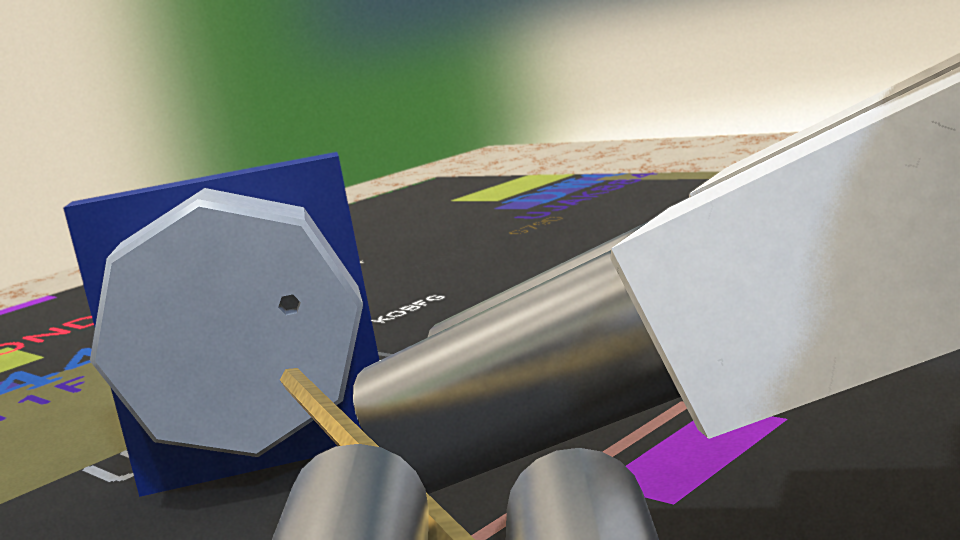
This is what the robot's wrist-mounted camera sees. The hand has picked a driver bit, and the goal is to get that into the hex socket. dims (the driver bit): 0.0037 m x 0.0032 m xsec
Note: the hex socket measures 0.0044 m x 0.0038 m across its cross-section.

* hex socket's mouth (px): (289, 304)
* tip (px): (291, 378)
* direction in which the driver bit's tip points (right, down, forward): [-0.39, -0.14, 0.91]
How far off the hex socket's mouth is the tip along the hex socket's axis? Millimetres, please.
Can't tell exactly when looking along the axis: probably 34 to 56 mm. A side view would help.
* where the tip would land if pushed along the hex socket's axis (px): (291, 309)
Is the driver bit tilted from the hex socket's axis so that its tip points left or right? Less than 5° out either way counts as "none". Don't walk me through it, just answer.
left
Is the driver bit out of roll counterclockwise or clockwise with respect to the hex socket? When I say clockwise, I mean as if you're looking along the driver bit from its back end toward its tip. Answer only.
clockwise
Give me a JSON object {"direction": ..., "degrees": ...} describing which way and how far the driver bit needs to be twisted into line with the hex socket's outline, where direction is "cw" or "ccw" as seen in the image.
{"direction": "ccw", "degrees": 11}
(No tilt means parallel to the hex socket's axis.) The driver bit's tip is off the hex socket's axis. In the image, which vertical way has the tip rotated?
Down
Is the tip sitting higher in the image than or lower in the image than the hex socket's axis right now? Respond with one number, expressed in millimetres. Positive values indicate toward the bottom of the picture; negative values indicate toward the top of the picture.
+1.0
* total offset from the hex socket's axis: 1.0 mm
